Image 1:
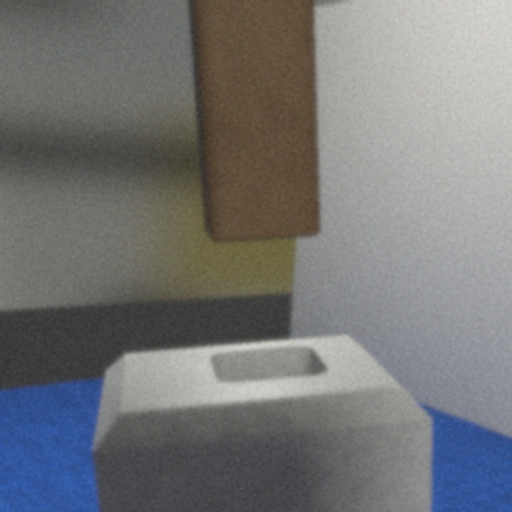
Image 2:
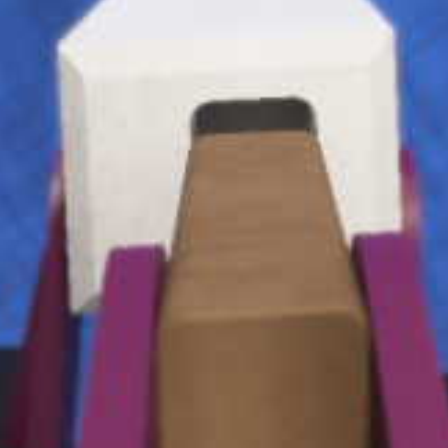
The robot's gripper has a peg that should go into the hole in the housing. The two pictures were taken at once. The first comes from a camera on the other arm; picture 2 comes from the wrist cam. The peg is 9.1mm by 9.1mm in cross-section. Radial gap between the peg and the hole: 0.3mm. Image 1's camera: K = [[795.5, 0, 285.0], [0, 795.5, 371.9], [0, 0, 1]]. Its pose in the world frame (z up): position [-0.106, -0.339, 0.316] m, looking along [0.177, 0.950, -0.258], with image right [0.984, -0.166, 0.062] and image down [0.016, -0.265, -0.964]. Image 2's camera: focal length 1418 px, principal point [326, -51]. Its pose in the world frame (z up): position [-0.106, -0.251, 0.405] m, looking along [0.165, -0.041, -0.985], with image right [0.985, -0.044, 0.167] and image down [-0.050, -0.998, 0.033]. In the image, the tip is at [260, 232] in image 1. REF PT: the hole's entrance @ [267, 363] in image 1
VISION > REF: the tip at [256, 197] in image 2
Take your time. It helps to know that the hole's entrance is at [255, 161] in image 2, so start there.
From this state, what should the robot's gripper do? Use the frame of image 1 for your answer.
It's lined up and straight, so slide it straight in.
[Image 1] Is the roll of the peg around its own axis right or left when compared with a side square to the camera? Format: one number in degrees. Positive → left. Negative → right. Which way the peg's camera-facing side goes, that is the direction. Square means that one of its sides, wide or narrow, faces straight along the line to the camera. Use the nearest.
-7.4
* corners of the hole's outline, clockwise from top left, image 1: [208, 353], [310, 344], [332, 374], [217, 384]
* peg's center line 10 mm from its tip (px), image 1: [254, 108]
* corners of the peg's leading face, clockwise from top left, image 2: [187, 135], [320, 128], [325, 259], [193, 267]
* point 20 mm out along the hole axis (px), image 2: [258, 230]
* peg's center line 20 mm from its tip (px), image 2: [260, 285]
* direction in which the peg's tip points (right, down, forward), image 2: [-0.06, -0.06, 1.00]
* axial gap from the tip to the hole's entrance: 12 mm
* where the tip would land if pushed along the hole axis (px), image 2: [255, 161]
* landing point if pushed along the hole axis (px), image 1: [267, 363]
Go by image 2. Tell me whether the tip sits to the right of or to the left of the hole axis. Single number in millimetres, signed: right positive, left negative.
0
